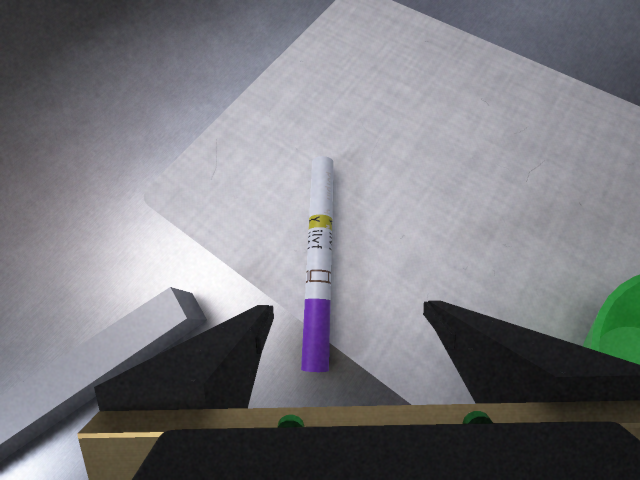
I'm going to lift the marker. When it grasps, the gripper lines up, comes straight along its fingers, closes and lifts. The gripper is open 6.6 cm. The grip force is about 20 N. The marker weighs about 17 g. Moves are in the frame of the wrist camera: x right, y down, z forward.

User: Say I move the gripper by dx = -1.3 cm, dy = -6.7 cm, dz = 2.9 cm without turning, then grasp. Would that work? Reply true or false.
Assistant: false

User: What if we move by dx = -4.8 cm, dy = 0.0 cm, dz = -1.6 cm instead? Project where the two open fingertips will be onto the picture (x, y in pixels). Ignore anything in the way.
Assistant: (143, 322) and (313, 318)

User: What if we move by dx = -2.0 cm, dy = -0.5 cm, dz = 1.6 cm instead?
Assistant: (239, 292) and (370, 289)
